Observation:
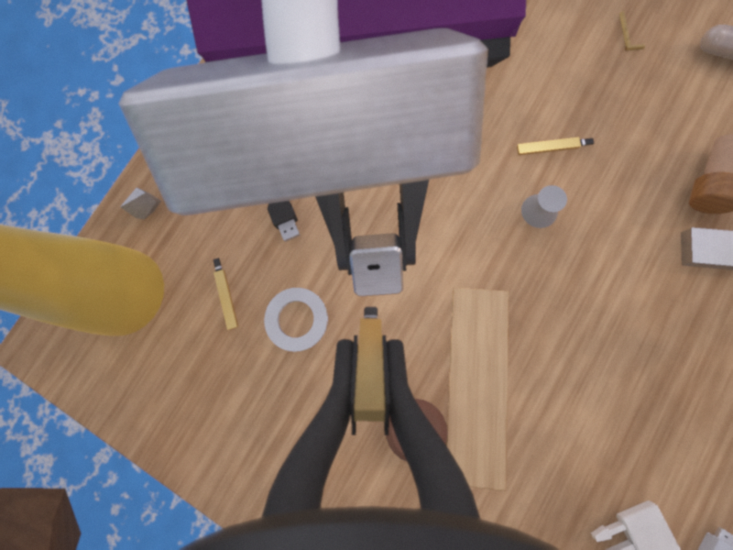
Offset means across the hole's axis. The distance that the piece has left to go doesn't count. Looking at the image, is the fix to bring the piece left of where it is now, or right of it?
The fix is to bring it right.

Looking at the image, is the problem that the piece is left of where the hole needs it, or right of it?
It's left of it.

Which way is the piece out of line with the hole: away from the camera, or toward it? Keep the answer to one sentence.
It is out of line away from the camera.

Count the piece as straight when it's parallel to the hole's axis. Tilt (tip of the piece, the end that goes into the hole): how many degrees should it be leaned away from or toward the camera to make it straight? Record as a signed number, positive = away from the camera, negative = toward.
-4°

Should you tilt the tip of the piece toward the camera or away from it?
toward
